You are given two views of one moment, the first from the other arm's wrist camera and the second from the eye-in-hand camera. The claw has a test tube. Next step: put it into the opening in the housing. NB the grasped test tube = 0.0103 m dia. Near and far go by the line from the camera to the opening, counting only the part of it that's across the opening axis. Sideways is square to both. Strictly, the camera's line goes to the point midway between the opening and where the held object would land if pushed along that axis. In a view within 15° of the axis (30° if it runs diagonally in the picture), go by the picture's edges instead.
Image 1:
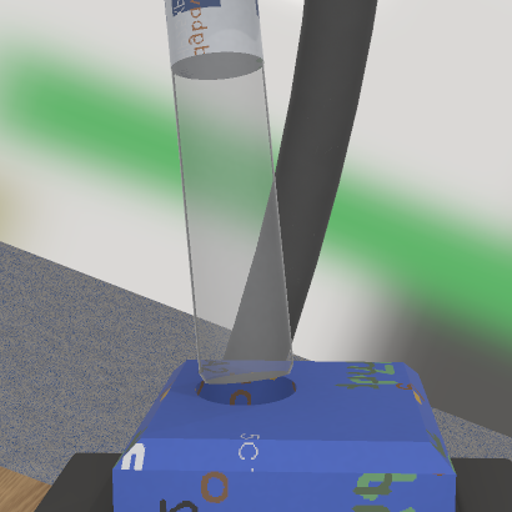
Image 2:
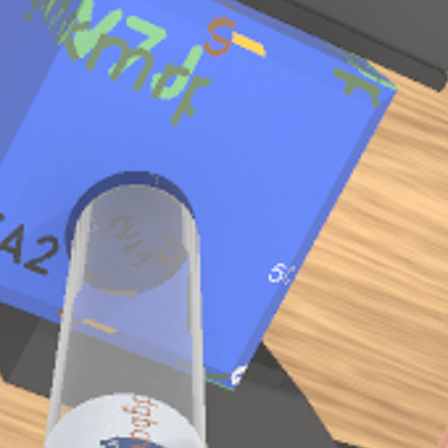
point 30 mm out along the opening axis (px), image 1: (245, 108)
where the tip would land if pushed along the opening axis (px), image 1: (247, 388)
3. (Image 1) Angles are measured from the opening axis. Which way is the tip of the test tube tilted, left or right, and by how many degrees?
Right, 5 degrees
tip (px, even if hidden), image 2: (136, 238)
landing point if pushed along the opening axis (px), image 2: (133, 232)
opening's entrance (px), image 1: (246, 387)
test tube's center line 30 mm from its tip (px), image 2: (126, 431)
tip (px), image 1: (247, 377)
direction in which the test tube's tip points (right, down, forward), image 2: [0.01, -0.26, 0.97]
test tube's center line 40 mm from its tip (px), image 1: (213, 18)
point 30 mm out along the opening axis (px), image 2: (225, 415)
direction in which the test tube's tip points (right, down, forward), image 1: [0.10, 0.99, -0.07]
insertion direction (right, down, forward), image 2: [-0.23, -0.24, 0.94]
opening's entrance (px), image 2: (130, 233)
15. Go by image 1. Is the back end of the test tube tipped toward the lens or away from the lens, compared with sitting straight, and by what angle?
Away from the lens, 12°
